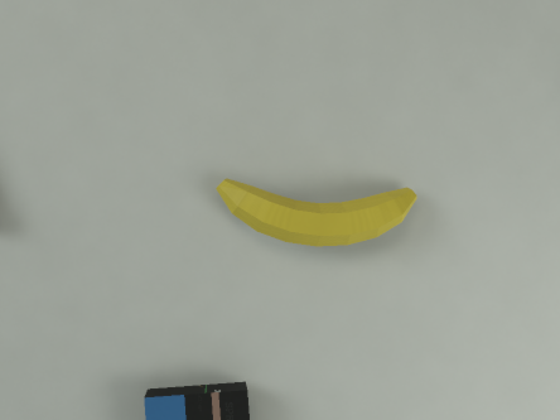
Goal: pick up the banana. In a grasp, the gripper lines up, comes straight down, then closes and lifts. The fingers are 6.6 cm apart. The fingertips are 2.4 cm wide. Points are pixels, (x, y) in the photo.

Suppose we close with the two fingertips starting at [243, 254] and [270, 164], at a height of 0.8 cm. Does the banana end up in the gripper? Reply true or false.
true
